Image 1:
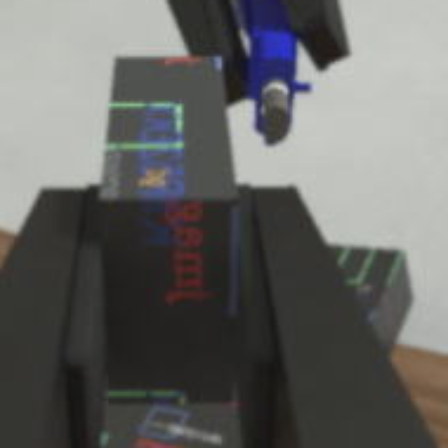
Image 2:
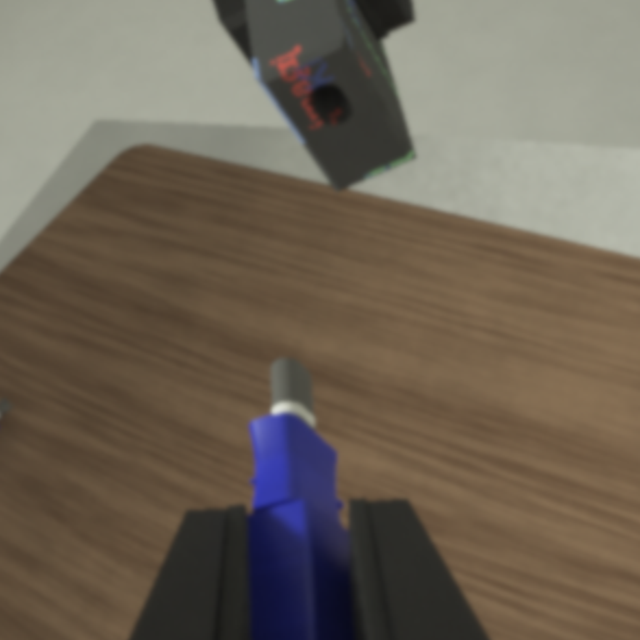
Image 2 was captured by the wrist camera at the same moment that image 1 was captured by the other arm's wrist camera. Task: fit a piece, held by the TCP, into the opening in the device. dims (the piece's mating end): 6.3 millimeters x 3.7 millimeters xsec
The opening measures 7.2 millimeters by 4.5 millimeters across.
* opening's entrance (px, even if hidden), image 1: [166, 117]
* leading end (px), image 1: [275, 125]
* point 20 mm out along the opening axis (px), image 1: [166, 53]
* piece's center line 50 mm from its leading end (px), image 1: [269, 8]
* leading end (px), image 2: [291, 370]
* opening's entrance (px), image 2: [330, 104]
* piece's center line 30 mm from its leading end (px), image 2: [303, 605]
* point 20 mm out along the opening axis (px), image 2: [354, 219]
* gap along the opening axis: 25.8 mm
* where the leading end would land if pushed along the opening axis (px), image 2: [270, 217]
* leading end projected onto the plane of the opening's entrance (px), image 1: [295, 215]

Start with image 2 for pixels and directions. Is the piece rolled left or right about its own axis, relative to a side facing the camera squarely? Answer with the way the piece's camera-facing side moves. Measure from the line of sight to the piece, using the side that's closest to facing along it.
left

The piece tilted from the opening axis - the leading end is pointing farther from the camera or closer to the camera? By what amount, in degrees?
closer, 1°

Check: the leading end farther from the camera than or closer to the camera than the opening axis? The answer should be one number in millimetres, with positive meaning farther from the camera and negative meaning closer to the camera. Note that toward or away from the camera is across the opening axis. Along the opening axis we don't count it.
18.2

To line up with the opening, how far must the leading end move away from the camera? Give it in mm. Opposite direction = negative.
-18.2

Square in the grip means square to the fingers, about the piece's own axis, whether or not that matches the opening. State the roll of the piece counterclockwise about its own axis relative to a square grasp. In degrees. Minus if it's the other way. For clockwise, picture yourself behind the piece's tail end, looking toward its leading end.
27

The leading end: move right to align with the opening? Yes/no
yes

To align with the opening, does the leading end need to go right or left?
right
